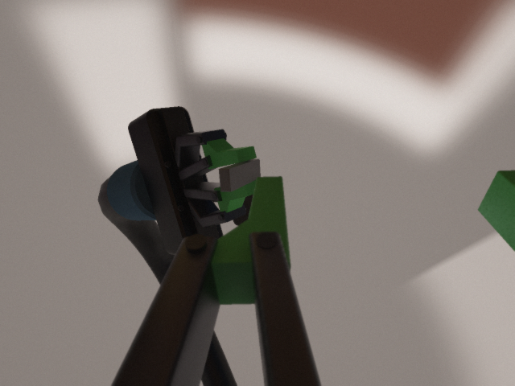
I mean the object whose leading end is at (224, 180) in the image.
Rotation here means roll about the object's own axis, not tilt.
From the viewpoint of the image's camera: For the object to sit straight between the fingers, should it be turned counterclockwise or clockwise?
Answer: Counterclockwise
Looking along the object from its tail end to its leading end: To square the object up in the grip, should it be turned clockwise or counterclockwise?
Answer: Clockwise
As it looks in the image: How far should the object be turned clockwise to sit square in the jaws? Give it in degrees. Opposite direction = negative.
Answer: -12
